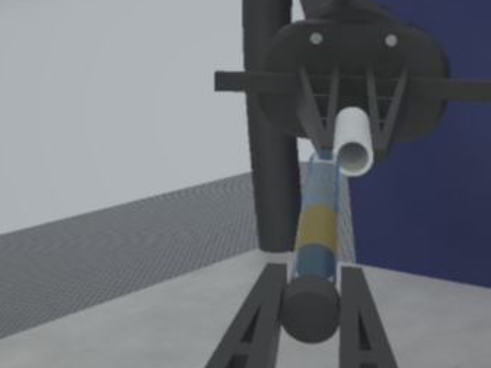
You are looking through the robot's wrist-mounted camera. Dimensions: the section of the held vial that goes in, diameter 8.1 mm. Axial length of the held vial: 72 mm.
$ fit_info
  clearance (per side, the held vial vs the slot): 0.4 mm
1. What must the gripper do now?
Swing the held vial's rear end 5° up in the image, pivoting on its leading end. Shift the held vial 7 mm right and 3 mm down in the image. Then push it straight in.
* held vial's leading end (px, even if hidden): (324, 162)
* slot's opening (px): (352, 156)
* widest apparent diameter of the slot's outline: 32 px
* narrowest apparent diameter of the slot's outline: 30 px
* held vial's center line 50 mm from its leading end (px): (315, 254)
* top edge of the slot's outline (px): (353, 141)
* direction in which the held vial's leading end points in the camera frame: [0.15, -0.29, 0.95]

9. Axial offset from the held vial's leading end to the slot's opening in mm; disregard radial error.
Unclear when looking along the axis: roughly 11 to 33 mm. A side view would settle it.
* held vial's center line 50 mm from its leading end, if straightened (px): (315, 232)
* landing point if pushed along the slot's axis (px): (326, 145)
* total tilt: 5°
